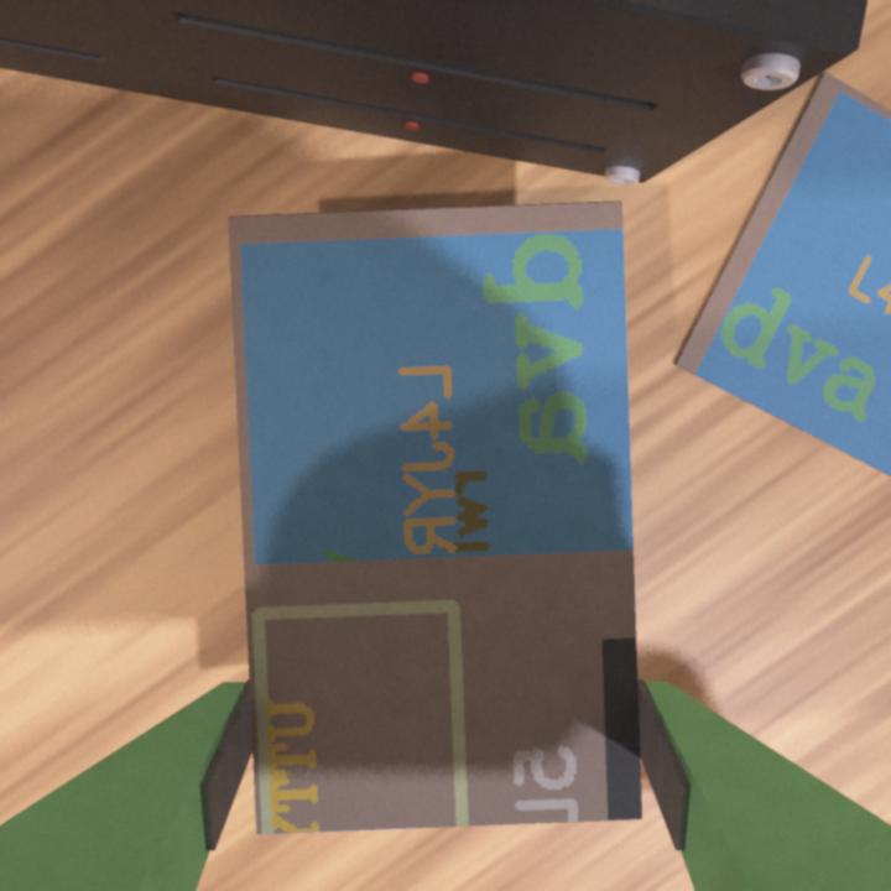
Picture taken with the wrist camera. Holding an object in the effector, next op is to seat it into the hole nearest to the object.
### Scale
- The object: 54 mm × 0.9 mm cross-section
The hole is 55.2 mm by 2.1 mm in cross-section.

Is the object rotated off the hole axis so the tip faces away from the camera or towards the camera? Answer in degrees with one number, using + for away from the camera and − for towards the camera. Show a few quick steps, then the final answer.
If it were straight, the object would be seen about 80° from end-on
It's seen about 75° from end-on
Its back end leans 80 - 75 = 5° towards the camera, so its tip points away from the camera
Answer: +5

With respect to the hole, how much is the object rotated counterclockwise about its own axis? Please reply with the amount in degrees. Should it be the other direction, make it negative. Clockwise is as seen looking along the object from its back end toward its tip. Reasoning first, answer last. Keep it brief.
Across its tip, its midline runs from (238, 216) to (611, 201)
Matched to the hole, that would run from (234, 211) to (606, 206)
So it's rolled about 6° counterclockwise
Answer: +6

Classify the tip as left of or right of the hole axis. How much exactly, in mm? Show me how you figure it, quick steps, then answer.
Tip at (425, 208), hole at (413, 115)
Gap along the axis ≈ 13.1 mm
Pushed straight in, it lands at (439, 110)
Its miss has a component of 24.1 px right
Scale that way ≈ 7.27 px/mm
Offset = 24.1 / 7.27 = 3.3 mm
Answer: right, 3.3 mm

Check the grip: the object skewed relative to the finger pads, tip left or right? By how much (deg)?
left, 2°

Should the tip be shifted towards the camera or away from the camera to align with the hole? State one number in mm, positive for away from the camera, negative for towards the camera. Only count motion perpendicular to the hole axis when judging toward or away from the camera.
+4.5

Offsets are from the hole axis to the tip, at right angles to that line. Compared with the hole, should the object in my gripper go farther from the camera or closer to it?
It should go farther from the camera.

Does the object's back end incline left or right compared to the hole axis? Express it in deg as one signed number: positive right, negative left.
+10

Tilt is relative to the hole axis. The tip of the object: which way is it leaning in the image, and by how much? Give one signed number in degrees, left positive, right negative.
10°
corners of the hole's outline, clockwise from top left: (215, 77), (603, 148), (599, 151), (218, 82)
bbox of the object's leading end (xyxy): [237, 200, 612, 217]
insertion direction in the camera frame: [0.15, -0.98, -0.11]
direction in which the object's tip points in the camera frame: [-0.04, -1.00, -0.03]
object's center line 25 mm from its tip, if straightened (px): (399, 389)
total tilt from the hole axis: 12°
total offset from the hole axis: 5.6 mm
